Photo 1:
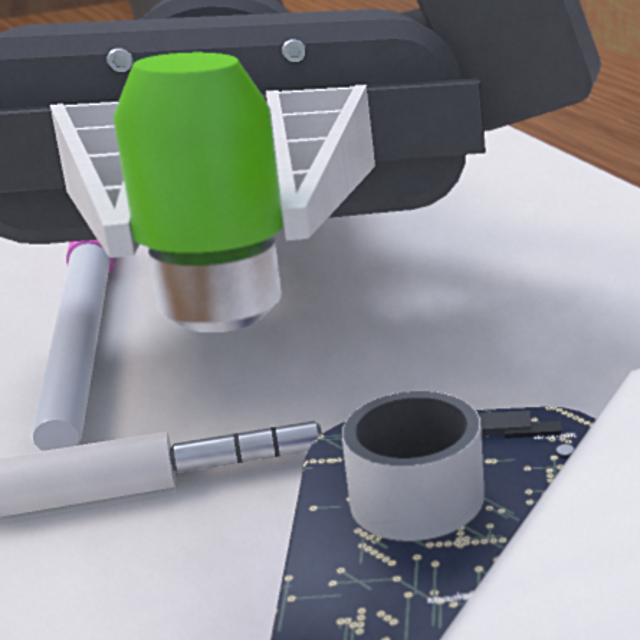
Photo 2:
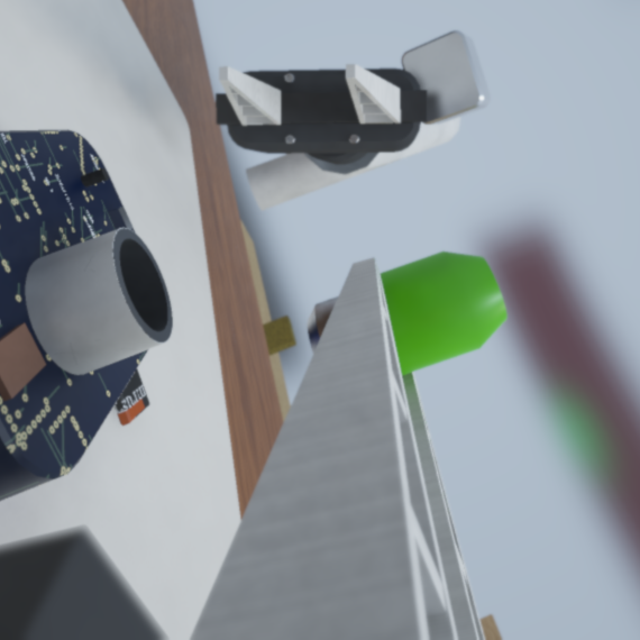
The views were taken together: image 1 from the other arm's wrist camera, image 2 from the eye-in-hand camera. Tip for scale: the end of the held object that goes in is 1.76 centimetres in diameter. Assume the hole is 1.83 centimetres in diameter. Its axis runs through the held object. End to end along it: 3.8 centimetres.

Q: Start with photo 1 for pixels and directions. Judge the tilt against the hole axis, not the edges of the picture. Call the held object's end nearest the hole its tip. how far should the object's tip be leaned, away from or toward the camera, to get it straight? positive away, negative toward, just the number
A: +6°
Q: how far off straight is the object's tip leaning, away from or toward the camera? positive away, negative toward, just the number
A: -6°
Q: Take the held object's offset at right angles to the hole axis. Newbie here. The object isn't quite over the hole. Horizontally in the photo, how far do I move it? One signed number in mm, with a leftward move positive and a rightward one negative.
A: -26.5 mm
